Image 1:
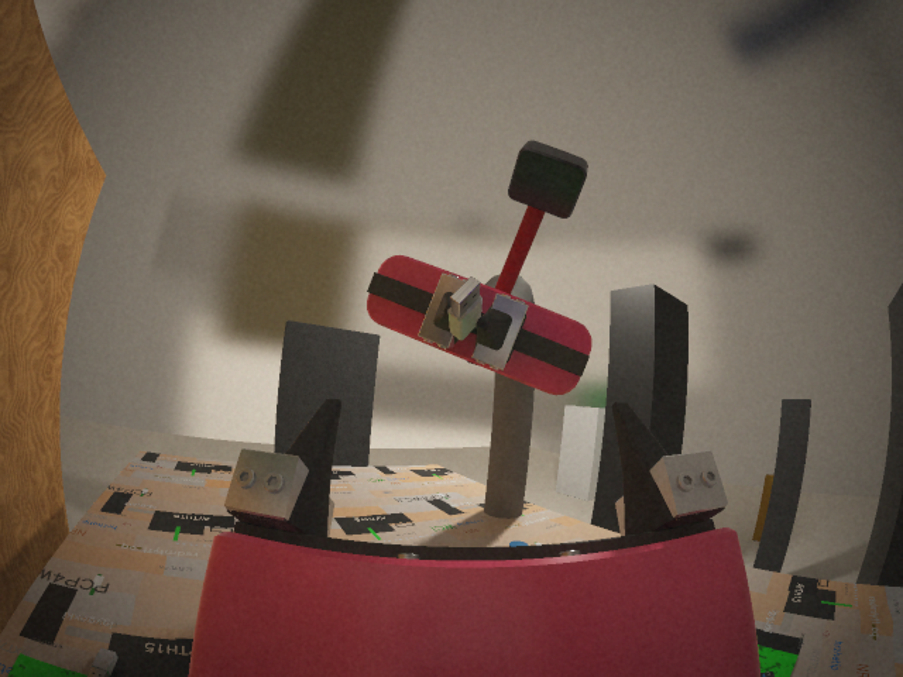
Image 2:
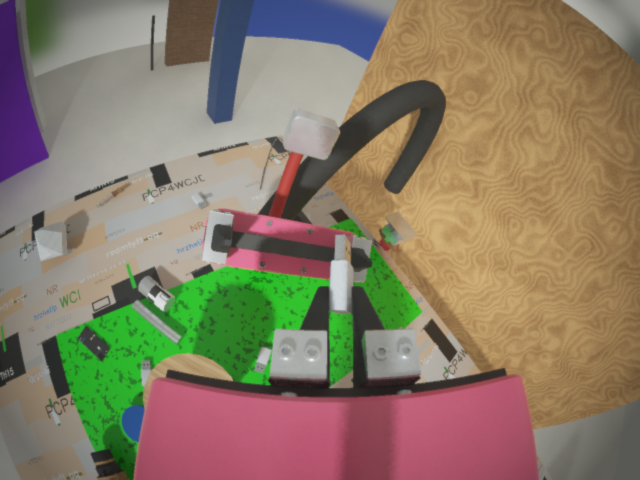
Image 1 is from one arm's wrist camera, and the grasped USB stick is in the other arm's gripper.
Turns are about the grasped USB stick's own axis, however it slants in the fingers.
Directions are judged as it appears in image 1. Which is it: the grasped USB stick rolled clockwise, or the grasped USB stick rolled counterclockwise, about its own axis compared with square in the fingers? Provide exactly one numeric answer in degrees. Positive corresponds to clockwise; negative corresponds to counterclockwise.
+18
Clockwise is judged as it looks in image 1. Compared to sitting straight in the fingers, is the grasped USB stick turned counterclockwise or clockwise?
clockwise
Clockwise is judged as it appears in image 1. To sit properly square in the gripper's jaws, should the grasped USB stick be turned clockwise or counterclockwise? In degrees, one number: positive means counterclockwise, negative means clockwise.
+18
